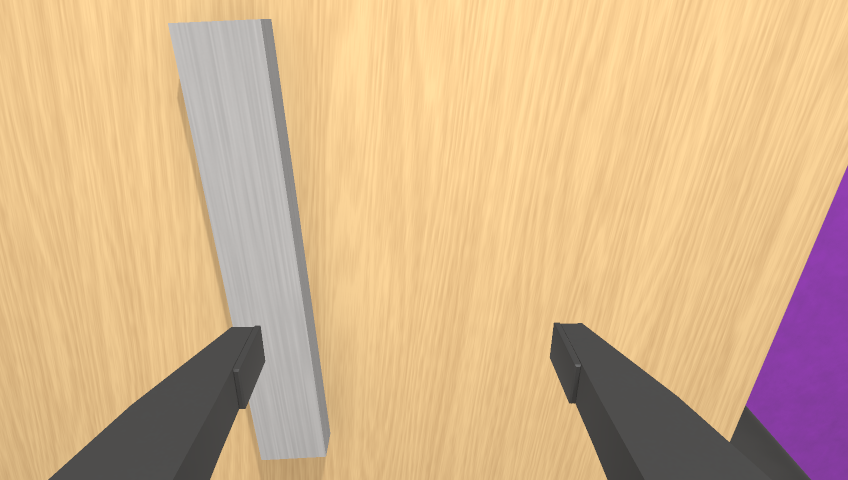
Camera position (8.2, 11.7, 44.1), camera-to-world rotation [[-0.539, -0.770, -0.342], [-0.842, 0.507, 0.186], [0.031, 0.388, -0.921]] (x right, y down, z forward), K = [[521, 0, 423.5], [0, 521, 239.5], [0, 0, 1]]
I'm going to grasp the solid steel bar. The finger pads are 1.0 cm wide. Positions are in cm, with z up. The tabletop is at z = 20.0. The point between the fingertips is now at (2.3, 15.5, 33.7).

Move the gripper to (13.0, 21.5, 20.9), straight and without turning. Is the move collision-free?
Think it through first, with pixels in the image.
Path of the gripper's tip: (408, 341) to (144, 51)
Height above the table: 13.7 cm to 0.9 cm
After 16.5 cm, a finger hits the solid steel bar at (241, 51).
Answer: No.

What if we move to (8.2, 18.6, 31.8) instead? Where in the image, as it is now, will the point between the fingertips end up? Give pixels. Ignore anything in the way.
(170, 187)

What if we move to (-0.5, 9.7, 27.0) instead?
(589, 210)
